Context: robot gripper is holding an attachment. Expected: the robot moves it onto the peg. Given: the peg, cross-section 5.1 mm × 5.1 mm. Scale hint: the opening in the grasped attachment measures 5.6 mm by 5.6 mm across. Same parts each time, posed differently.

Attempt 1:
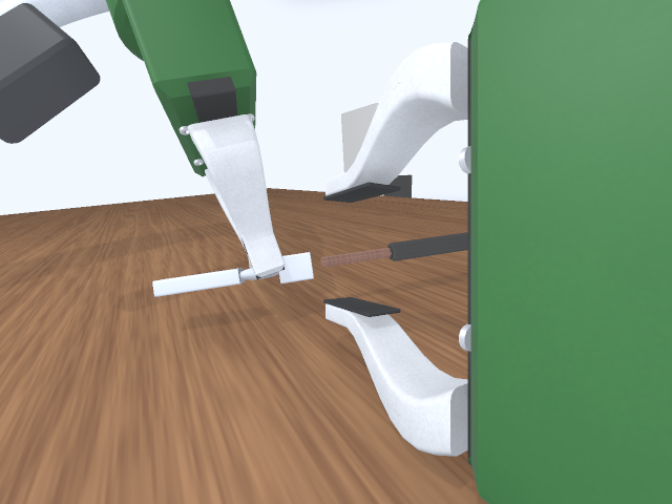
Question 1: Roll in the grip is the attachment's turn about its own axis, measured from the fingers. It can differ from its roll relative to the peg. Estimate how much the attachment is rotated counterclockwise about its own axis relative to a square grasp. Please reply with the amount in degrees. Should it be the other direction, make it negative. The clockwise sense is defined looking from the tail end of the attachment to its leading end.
-5.5

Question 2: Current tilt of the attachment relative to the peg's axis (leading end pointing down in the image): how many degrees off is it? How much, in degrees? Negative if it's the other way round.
-0.2

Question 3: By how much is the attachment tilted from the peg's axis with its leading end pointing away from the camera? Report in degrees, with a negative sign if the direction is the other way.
-6.1

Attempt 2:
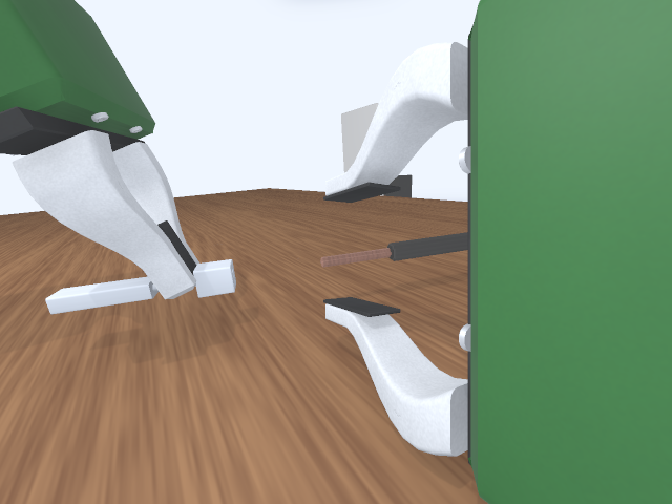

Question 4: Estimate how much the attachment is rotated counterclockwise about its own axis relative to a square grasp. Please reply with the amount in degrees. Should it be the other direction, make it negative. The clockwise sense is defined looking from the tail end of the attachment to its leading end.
0.0

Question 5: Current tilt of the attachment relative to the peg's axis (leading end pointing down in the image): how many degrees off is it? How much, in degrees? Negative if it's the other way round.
0.0

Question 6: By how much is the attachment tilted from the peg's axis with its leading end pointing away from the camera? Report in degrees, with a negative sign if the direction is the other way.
0.0

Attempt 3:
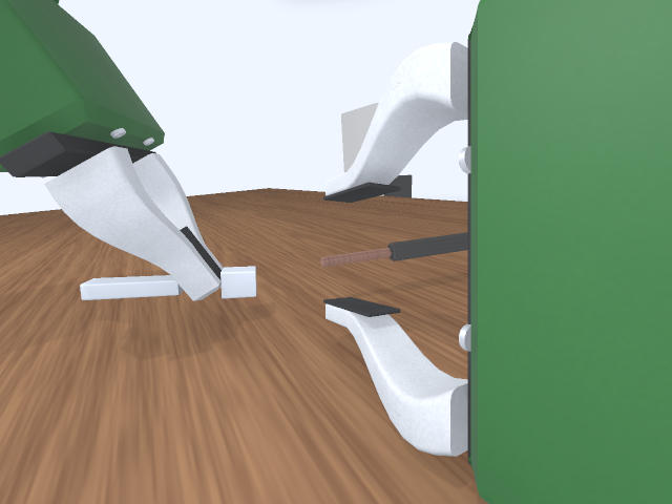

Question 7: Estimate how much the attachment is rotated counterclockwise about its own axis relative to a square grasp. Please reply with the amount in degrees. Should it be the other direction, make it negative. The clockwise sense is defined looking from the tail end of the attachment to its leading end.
+6.1

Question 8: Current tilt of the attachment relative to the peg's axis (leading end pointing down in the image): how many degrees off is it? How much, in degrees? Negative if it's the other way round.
+6.2

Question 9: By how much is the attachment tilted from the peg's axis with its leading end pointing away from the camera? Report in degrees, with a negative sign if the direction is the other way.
+1.3

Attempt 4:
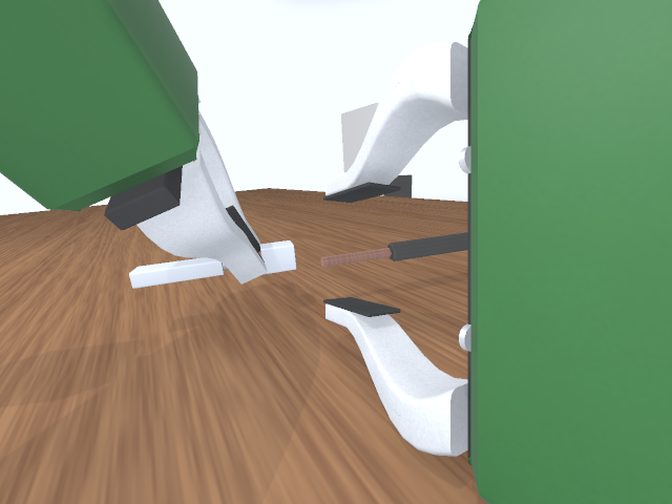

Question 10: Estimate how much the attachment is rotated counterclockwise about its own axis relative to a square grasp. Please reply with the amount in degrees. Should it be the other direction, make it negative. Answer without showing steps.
+27.9

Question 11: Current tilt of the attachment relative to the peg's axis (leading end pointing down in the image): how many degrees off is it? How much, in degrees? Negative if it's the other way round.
-0.5

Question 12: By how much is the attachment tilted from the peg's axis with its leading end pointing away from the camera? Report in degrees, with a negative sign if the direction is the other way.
+1.9

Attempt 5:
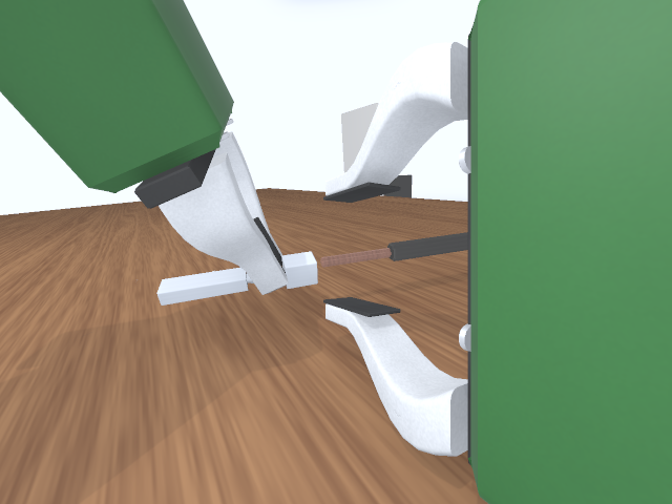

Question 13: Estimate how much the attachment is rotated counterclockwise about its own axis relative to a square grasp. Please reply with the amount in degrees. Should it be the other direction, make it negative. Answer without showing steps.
+3.4

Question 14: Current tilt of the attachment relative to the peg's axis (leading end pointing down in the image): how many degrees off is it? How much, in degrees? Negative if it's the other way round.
-0.8

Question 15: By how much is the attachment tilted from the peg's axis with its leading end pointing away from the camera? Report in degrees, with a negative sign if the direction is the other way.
+1.5

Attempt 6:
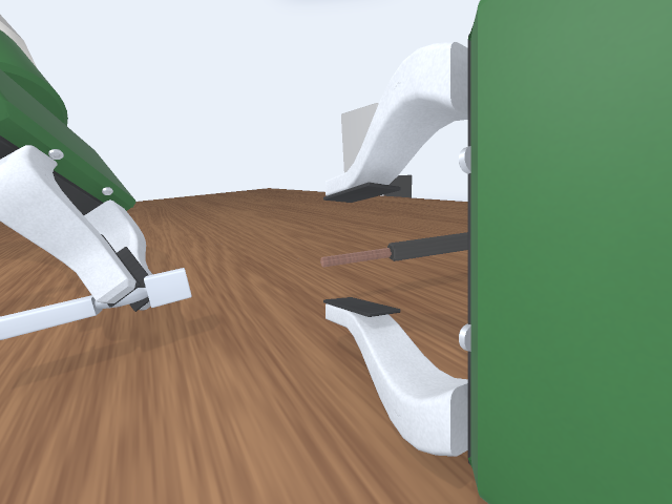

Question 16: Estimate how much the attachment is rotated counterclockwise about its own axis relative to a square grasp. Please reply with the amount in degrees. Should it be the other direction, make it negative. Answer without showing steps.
-25.3

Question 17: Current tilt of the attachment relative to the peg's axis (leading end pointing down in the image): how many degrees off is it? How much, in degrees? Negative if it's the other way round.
-6.2

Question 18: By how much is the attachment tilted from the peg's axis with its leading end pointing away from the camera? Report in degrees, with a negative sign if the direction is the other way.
+14.1

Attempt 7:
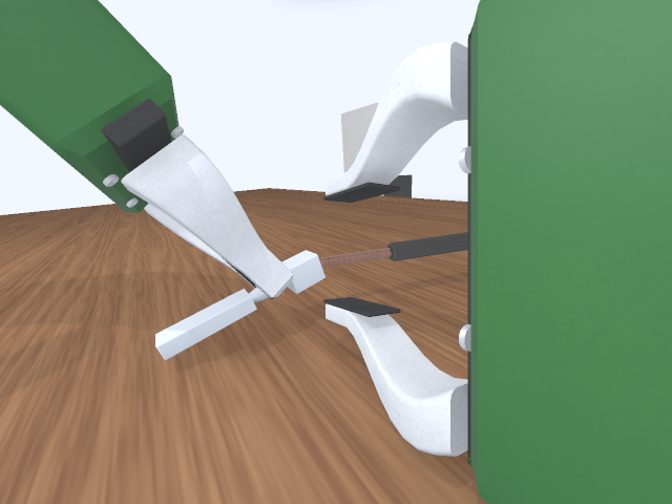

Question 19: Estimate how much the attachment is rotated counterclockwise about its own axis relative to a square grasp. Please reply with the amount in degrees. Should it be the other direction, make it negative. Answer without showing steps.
-15.5

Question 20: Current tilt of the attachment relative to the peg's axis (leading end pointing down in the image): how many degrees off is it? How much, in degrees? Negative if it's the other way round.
-18.8

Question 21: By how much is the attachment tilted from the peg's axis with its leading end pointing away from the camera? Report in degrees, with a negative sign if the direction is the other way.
+11.3

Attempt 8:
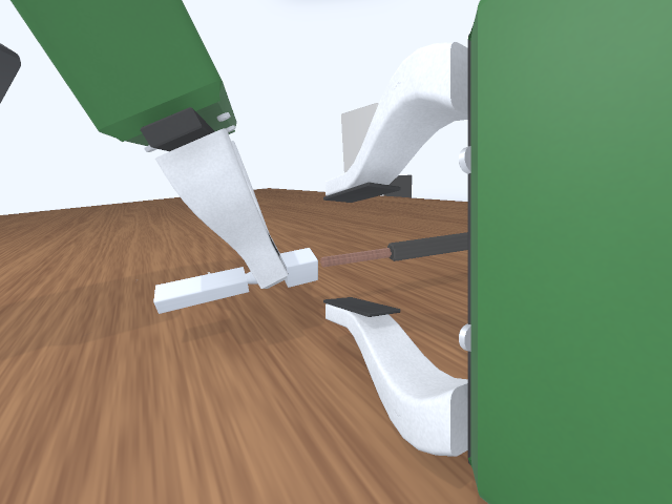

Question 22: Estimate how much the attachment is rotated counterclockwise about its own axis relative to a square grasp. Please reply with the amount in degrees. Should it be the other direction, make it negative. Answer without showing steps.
-17.6

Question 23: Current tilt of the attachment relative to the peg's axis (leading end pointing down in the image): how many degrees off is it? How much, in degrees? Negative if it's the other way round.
-4.4

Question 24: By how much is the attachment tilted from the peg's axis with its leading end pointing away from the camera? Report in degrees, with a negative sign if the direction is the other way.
+6.8
